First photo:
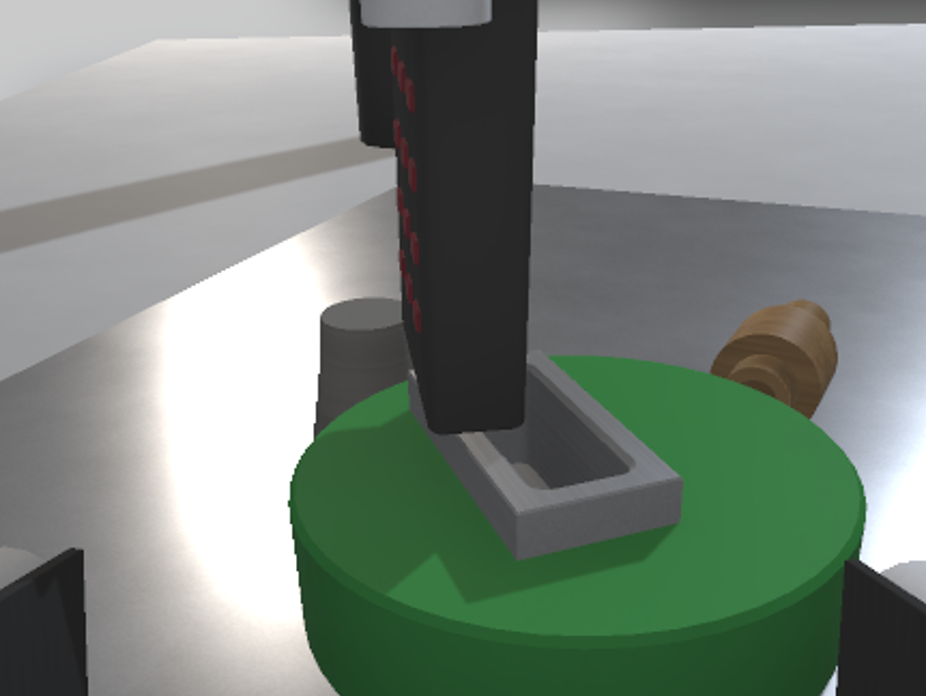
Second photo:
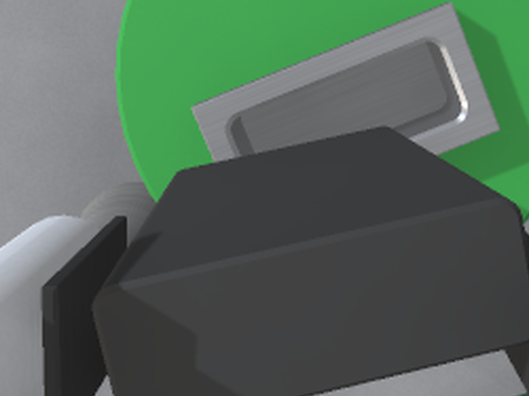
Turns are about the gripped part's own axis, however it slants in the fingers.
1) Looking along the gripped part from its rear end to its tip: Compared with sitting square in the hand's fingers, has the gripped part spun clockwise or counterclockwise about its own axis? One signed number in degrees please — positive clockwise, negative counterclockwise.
-13
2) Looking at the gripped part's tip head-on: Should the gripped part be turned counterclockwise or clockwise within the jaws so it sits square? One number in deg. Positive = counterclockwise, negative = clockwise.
13
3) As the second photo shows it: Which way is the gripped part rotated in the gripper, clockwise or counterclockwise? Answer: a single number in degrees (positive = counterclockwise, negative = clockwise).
13
